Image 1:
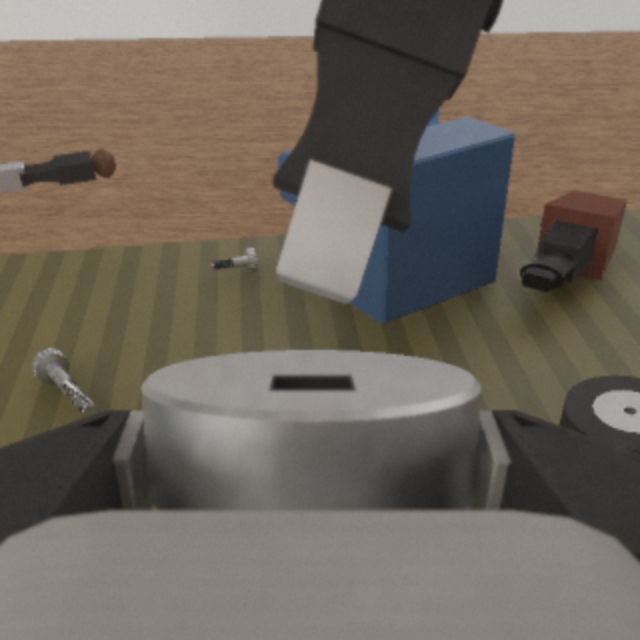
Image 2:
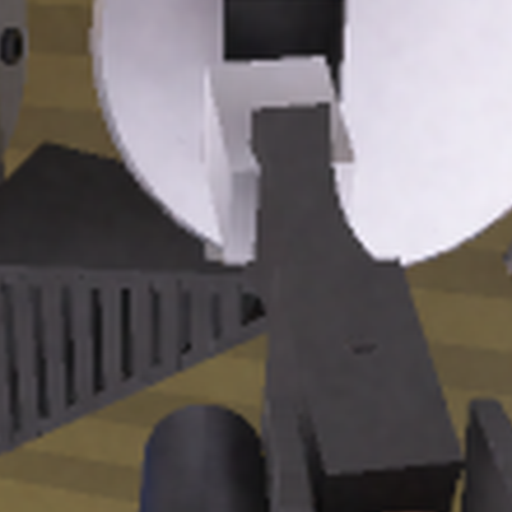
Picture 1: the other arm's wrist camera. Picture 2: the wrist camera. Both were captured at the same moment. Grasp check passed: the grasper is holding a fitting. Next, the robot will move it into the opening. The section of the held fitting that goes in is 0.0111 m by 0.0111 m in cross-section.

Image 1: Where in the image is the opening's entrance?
(312, 382)
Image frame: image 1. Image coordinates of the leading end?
(313, 289)
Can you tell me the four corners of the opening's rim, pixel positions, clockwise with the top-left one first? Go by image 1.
(275, 375), (349, 375), (353, 390), (271, 390)
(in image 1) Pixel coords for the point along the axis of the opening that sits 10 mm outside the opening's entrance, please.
(312, 314)
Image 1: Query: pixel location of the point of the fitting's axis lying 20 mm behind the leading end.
(359, 145)
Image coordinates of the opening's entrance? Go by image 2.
(283, 54)
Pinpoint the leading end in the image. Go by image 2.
(260, 105)
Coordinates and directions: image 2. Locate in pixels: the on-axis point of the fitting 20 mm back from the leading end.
(300, 255)
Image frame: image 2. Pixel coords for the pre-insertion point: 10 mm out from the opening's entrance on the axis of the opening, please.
(287, 90)
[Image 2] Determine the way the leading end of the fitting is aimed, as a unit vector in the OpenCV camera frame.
[-0.15, -0.79, 0.59]
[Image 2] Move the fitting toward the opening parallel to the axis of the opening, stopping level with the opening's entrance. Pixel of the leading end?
(256, 55)
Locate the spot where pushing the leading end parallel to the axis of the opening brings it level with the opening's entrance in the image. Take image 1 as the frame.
(313, 386)
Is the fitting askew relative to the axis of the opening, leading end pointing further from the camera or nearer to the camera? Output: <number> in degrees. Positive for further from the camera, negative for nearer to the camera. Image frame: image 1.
-9
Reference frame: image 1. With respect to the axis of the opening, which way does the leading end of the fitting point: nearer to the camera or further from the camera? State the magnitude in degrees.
9° nearer
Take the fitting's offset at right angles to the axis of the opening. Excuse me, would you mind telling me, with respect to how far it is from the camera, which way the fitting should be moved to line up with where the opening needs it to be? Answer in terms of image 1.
Farther from the camera
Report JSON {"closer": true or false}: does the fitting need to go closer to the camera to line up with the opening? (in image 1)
{"closer": false}
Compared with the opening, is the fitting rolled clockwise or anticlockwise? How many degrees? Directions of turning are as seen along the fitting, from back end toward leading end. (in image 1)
0°
